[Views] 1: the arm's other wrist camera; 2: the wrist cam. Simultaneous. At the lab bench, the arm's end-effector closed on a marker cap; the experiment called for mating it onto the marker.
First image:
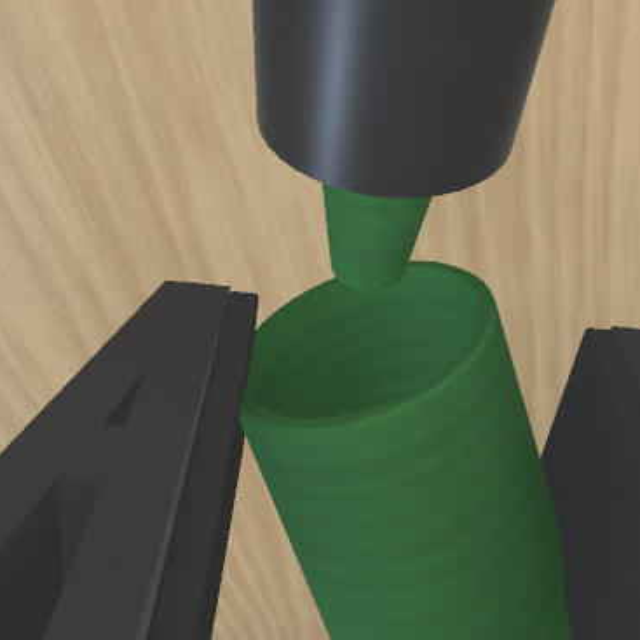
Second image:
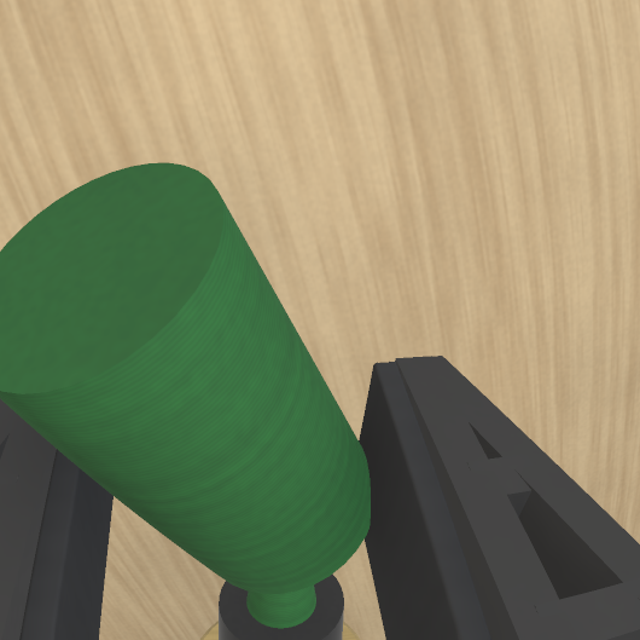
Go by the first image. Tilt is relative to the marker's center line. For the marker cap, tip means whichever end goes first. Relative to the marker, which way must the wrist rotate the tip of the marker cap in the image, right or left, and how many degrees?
Right, 23 degrees
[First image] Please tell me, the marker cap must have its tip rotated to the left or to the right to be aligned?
To the right.
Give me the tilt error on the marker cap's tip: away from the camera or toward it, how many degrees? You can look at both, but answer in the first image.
Away from the camera, 14°
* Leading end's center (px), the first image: [359, 331]
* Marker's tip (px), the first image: [368, 264]
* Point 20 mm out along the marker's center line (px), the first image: [341, 477]
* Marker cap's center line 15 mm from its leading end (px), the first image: [427, 526]
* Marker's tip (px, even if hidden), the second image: [282, 541]
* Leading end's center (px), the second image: [283, 504]
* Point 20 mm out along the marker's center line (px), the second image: [284, 364]
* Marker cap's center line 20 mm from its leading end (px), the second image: [175, 380]
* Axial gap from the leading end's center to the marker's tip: 5 mm
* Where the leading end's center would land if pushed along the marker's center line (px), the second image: [282, 542]
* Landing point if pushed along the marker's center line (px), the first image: [367, 266]
